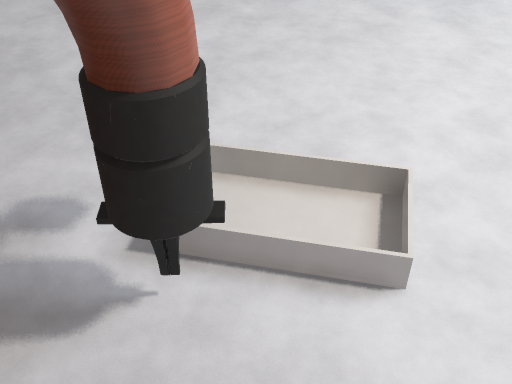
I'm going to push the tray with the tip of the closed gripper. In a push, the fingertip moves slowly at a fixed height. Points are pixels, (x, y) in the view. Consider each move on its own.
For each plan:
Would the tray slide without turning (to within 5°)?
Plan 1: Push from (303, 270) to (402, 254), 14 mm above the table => No
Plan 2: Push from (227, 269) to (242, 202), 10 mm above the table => No
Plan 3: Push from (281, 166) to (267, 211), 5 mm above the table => No
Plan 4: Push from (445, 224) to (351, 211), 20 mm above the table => Yes
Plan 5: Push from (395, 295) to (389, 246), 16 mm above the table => No
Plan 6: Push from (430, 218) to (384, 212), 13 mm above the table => Yes
